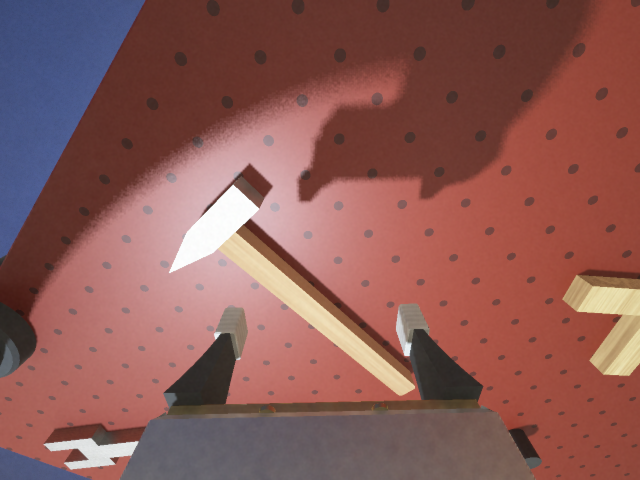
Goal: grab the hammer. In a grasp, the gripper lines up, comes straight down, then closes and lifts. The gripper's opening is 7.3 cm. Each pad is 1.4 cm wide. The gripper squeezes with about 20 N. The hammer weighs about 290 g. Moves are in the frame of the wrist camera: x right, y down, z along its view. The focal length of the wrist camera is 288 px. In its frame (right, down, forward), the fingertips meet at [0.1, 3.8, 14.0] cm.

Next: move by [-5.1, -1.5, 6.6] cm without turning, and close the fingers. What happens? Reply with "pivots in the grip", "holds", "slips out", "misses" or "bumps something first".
misses

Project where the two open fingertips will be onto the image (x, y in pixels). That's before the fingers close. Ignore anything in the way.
[198, 272] and [301, 270]

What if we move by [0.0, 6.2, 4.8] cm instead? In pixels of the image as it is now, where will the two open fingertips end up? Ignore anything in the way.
[265, 394] and [377, 391]

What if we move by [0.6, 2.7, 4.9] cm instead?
[274, 340] and [386, 337]

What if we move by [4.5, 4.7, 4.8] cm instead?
[335, 371] and [447, 369]

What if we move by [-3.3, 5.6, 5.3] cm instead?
[217, 381] and [326, 379]
